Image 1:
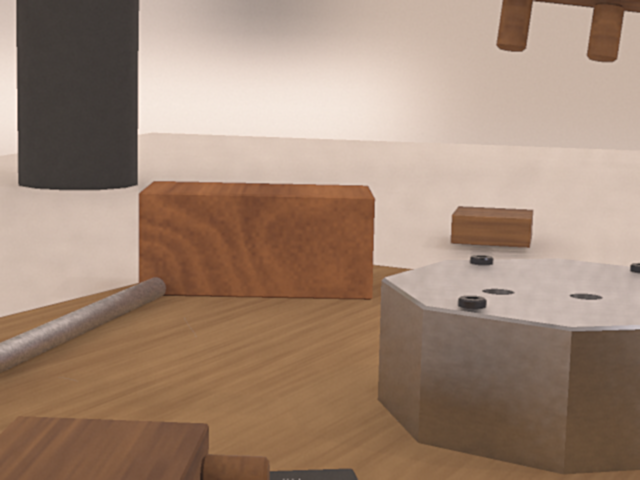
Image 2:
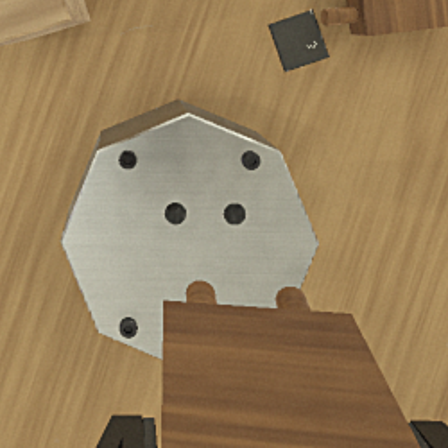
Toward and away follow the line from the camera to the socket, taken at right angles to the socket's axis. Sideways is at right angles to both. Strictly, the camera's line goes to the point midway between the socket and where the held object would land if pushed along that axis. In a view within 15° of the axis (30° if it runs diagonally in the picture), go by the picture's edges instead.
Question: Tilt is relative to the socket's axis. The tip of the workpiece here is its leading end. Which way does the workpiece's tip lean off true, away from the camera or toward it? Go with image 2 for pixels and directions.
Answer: Toward
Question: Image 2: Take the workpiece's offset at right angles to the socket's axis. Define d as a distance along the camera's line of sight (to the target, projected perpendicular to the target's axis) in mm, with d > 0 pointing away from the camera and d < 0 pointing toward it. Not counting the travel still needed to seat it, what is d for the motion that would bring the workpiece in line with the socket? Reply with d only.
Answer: 2.3
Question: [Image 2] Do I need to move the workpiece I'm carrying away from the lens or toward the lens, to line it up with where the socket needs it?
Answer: I need to move it away from the lens.
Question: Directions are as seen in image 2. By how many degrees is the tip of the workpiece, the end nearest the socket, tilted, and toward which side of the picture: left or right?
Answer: 8° to the right
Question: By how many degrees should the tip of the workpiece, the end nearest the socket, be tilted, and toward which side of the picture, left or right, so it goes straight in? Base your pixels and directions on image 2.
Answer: 8° to the left
